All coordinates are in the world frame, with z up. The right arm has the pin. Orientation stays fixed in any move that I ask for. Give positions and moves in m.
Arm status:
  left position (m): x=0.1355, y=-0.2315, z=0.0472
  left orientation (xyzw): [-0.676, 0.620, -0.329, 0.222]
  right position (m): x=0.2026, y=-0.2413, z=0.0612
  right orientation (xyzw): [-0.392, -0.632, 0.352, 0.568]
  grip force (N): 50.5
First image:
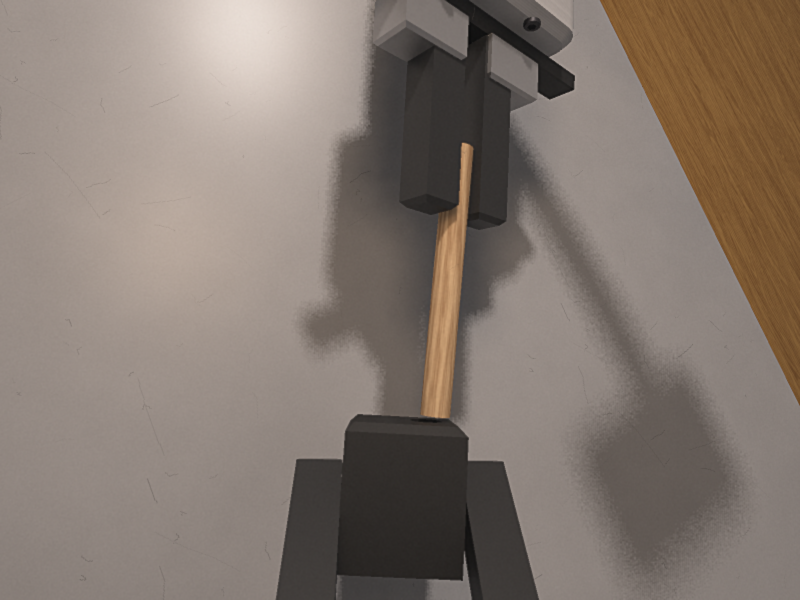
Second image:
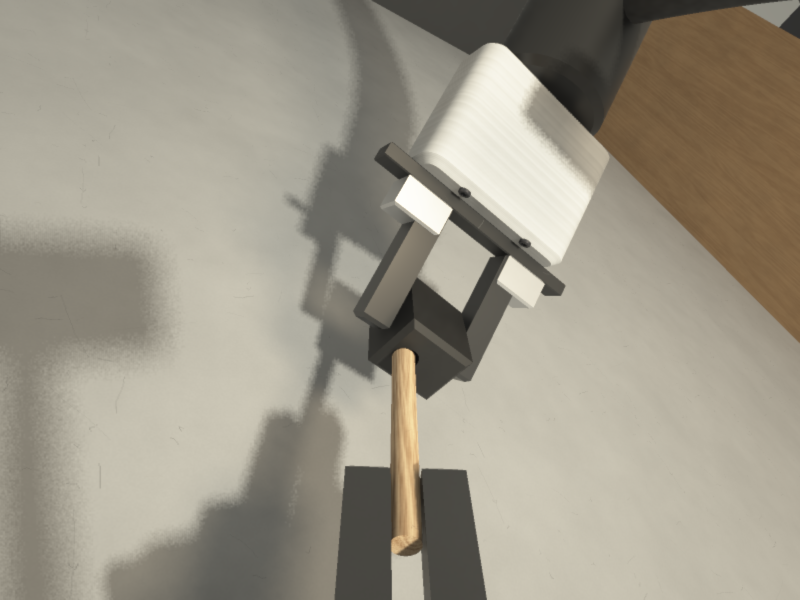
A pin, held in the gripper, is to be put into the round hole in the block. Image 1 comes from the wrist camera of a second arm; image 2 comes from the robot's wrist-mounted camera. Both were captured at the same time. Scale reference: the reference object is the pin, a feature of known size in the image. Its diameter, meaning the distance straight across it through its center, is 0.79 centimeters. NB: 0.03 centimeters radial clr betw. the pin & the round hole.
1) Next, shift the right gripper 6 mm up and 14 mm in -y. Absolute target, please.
x=0.2026, y=-0.2553, z=0.0672
